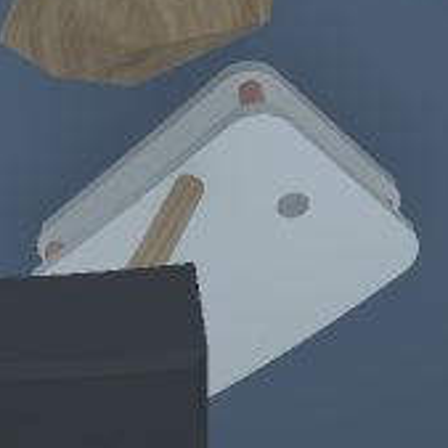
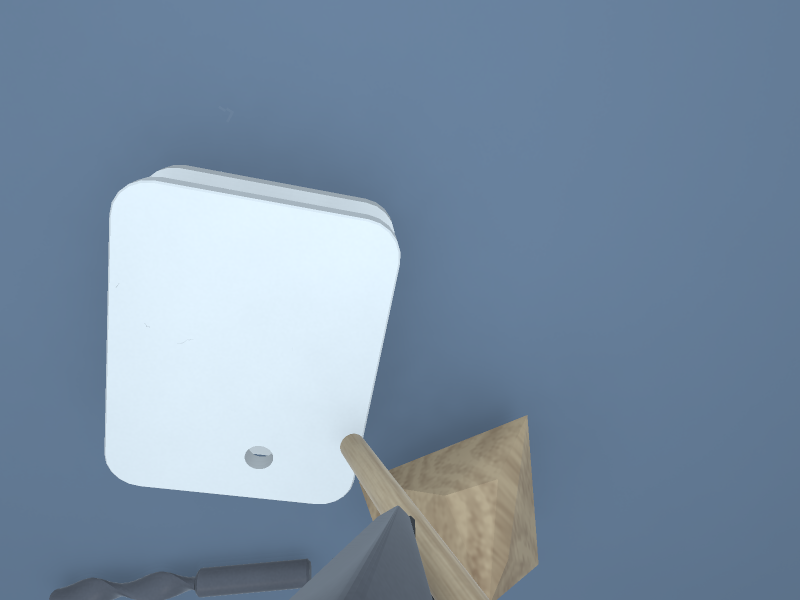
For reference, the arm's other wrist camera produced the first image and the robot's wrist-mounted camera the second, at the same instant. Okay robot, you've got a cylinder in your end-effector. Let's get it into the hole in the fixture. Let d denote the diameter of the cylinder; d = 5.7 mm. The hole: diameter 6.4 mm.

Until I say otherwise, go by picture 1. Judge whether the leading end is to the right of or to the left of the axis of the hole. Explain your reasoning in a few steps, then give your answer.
Leading end at (189, 186), hole at (292, 205)
Gap along the axis ≈ 3.5 mm
Pushed straight in, it lands at (189, 175)
Its miss has a component of 98.5 px to the left
Scale that way ≈ 5.24 px/mm
Offset = 98.5 / 5.24 = 18.8 mm
Answer: left
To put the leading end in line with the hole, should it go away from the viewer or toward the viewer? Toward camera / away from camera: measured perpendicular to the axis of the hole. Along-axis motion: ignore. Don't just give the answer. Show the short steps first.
Picture 1: leading end at (189, 186), hole at (292, 205)
Picture 2: leading end at (352, 446), hole at (258, 457)
Let g be the gap along the axis, d the offset away from picture 1's camera, and s the offset to the right in picture 1
s ≈ -18.8 mm
In picture 1 it looks -7.8 mm out along the axis: 0.64 g + 0.77 d + 0.07 s = -7.8
In picture 2 it looks -6.0 mm out along the axis: 0.61 g - 0.41 d + 0.68 s = -6.0
Solving: g = 3.5 mm, d = -11.3 mm
Answer: away
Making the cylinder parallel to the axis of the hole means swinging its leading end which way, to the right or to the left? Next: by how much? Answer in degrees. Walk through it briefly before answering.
Leading end at (189, 186)
20 mm back along its center line: (150, 258)
If it were straight, that would be at (192, 258)
The difference has a component of 42.3 px to the left
At about 6.09 px/mm, that's 42.3 / 6.09 = 6.9 mm
Its back end leans asin(6.9 / 20) = 20° that way, so its leading end points to the right
Answer: 20 degrees left
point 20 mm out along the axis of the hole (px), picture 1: (307, 275)
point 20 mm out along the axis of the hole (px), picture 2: (243, 521)
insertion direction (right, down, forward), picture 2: [-0.08, -0.36, 0.93]
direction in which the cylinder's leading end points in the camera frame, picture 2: [-0.34, -0.12, 0.93]
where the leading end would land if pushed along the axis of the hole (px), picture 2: (352, 436)
